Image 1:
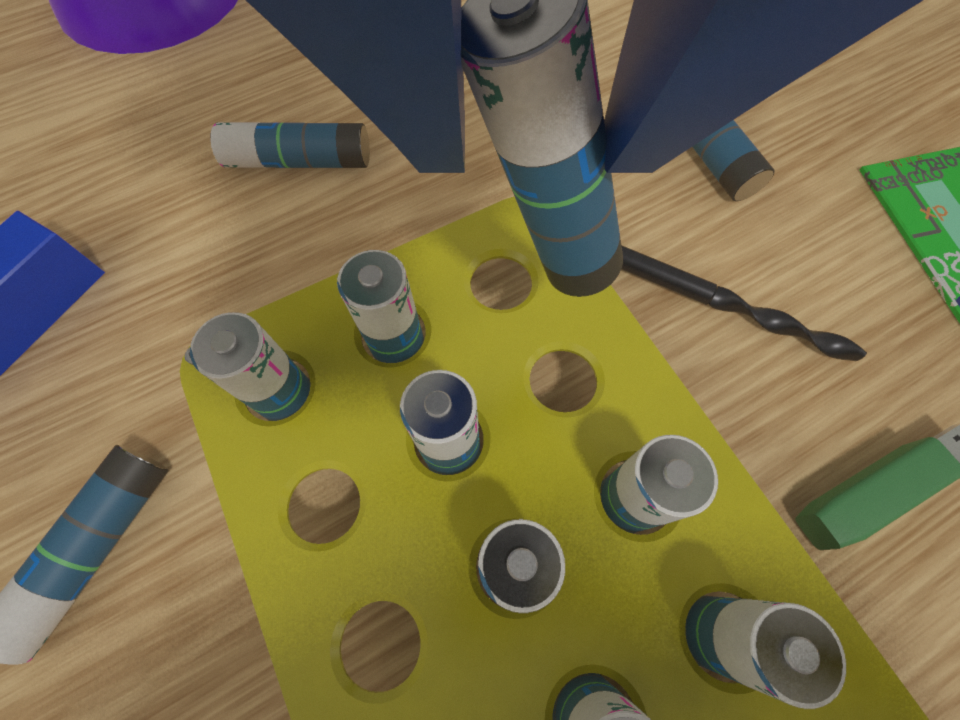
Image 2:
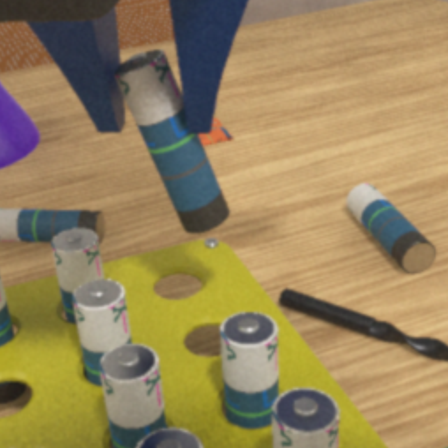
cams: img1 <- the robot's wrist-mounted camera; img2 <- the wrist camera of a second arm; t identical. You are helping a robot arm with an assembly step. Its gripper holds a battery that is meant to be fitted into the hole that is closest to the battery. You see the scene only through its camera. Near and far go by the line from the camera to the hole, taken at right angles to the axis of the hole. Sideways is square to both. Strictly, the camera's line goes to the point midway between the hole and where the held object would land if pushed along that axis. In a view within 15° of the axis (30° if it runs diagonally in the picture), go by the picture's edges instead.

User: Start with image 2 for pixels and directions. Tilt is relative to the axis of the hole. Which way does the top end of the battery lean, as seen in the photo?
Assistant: Left
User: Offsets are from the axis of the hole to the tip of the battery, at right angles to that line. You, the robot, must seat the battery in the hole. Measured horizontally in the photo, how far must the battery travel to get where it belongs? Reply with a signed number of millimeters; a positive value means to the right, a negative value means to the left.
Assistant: -1.5 mm
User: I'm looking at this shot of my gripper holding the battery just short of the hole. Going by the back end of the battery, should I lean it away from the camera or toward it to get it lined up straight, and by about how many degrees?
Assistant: Toward the camera, 2°
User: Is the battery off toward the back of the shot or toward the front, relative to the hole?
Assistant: Toward the back
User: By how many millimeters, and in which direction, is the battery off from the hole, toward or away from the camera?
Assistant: 9.9 mm away from the camera
